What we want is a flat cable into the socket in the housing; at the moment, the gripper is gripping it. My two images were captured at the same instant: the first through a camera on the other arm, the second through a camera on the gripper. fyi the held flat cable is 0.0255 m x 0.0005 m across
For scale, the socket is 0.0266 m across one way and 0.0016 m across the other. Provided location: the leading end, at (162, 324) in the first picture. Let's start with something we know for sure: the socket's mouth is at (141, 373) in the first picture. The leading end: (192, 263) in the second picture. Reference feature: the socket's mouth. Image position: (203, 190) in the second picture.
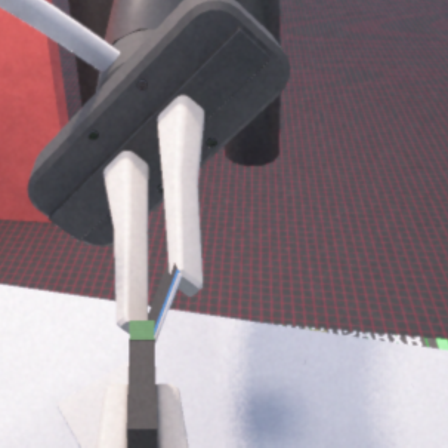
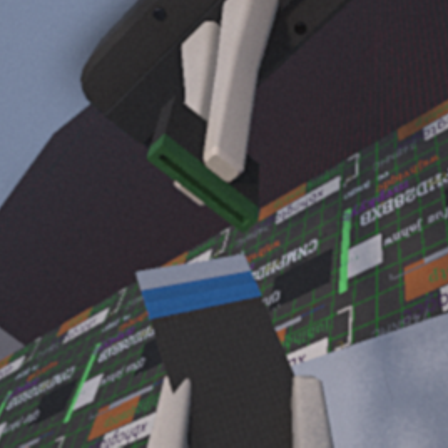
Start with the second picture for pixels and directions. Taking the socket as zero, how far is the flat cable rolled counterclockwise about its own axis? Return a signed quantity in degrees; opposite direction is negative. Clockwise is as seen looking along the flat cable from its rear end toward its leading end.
22
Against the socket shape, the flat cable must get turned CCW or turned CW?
CW
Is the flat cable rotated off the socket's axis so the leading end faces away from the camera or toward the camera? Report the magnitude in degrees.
Toward, 20°
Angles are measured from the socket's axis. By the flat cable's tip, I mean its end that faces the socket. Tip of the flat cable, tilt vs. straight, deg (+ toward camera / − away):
20°
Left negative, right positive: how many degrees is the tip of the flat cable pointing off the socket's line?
-26°
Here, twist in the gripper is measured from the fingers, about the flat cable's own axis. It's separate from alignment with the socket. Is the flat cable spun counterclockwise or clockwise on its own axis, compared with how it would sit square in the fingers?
Clockwise
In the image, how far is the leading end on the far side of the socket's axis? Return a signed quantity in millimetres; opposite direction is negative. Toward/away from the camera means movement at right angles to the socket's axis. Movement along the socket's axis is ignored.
6
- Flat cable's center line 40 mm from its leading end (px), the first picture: (156, 294)
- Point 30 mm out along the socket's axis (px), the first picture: (141, 277)
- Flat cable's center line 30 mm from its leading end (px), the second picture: (246, 409)
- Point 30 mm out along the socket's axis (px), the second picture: (190, 286)
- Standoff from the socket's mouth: 17 mm
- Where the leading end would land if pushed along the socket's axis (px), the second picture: (200, 211)
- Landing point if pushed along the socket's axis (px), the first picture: (164, 384)
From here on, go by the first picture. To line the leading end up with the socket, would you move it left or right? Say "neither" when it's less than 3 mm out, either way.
Left
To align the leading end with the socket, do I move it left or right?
Left
